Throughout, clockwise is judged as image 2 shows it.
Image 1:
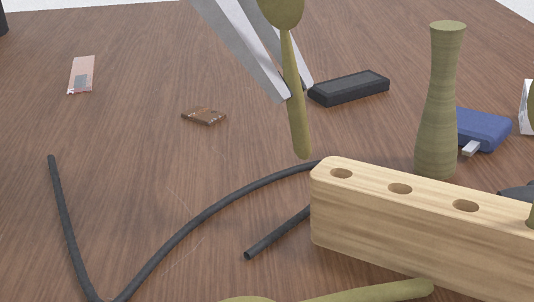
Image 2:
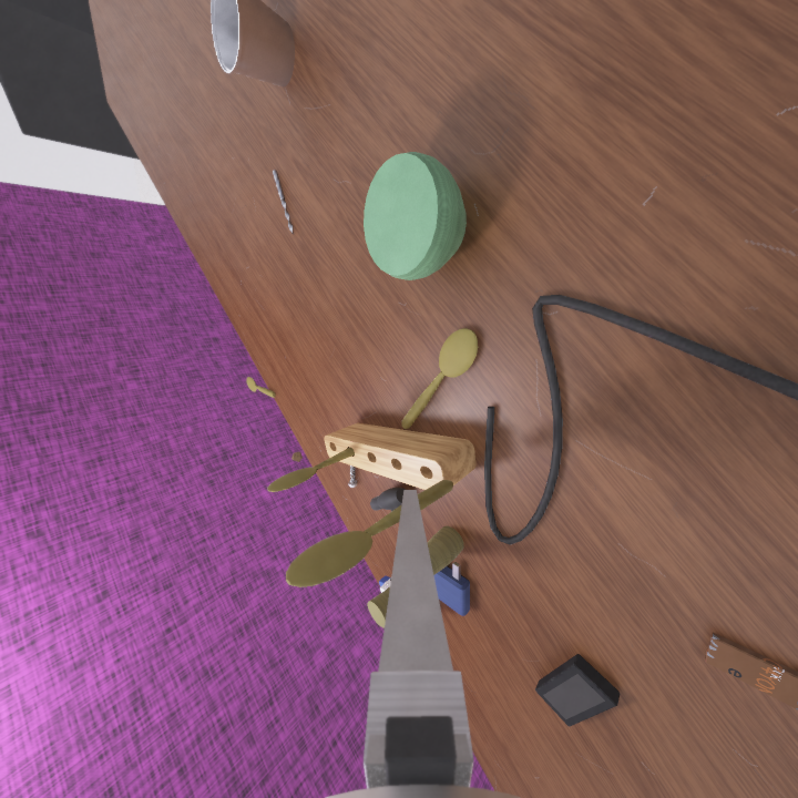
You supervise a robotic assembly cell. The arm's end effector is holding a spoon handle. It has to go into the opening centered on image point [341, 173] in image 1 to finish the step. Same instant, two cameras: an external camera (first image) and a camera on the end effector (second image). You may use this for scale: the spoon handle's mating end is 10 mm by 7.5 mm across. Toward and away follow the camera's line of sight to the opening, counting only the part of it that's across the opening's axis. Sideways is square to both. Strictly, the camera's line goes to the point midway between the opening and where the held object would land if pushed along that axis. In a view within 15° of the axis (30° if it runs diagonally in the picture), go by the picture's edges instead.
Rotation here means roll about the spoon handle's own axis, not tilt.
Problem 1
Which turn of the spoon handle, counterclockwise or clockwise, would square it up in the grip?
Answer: clockwise
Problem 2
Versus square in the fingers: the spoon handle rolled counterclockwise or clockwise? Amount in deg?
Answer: counterclockwise, 12°
